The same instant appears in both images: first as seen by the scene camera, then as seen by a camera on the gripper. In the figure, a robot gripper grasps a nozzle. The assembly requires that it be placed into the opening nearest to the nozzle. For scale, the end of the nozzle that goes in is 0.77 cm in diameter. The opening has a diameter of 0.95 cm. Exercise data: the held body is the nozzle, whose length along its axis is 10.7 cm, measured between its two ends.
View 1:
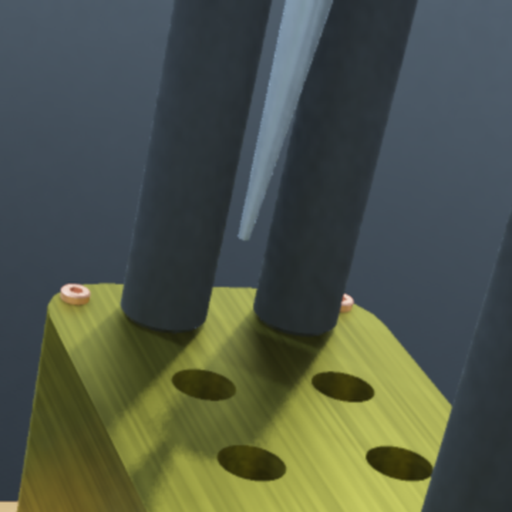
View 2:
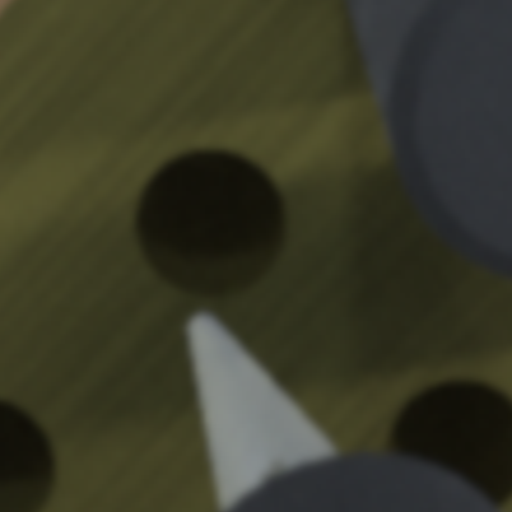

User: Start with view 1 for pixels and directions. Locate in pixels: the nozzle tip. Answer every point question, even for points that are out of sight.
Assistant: (243, 238)
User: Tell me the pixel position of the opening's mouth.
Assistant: (204, 384)
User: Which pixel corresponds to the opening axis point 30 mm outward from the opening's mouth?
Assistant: (245, 188)
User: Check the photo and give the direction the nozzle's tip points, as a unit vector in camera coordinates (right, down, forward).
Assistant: [-0.22, 0.88, 0.43]
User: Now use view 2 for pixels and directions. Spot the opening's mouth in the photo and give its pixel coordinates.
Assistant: (211, 223)
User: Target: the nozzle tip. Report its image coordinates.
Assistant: (203, 328)
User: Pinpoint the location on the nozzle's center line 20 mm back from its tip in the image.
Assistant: (253, 429)
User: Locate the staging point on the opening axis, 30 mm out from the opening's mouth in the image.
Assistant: (198, 336)
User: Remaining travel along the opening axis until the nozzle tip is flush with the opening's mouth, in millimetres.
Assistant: 23.1 mm
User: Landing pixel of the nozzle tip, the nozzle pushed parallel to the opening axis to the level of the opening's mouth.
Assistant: (212, 243)
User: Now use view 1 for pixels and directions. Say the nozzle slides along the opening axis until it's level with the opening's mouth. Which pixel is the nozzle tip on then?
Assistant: (211, 387)
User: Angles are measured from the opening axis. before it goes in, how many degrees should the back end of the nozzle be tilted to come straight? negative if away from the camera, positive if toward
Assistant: +7°
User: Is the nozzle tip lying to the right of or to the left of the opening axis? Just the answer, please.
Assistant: Right
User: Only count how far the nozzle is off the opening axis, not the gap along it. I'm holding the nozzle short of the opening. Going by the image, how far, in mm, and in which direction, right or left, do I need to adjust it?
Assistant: 1.2 mm, left
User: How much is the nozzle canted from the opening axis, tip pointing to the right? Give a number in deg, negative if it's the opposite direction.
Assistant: -3
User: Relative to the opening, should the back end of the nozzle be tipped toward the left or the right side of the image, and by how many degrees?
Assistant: Toward the left side, 3 degrees
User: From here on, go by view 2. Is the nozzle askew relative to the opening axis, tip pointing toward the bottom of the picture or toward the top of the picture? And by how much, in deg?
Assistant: 0°
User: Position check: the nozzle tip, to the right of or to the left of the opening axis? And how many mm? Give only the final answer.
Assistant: 0.0 mm
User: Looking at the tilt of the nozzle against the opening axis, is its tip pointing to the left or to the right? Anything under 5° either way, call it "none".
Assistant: Left
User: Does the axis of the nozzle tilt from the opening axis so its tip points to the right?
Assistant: No
